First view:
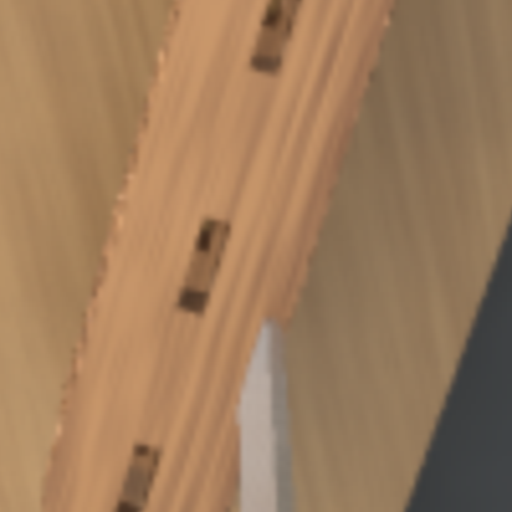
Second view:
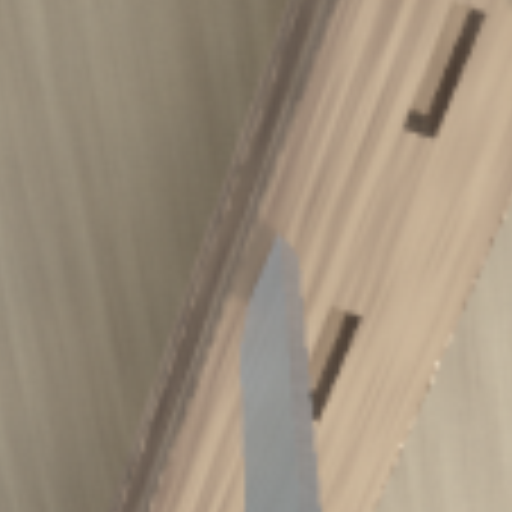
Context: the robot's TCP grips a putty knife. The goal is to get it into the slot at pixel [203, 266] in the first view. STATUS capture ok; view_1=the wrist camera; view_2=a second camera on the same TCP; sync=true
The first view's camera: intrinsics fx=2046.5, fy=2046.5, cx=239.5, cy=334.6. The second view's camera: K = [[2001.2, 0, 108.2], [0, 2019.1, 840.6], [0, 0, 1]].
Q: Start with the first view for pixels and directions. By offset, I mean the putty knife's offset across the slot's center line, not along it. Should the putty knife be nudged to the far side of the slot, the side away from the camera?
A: No
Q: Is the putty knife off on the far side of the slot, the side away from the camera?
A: Yes
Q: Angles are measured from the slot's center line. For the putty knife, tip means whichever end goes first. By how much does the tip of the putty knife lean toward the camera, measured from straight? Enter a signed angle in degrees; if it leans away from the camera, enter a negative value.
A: -3°
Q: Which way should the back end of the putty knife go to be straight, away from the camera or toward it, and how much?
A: Away from the camera, 3 degrees.
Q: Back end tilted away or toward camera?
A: toward
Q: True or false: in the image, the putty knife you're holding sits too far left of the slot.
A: False
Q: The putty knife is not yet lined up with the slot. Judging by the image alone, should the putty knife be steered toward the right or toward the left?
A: Toward the left
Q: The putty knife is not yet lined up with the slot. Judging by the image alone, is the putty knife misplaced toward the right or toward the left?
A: Toward the right
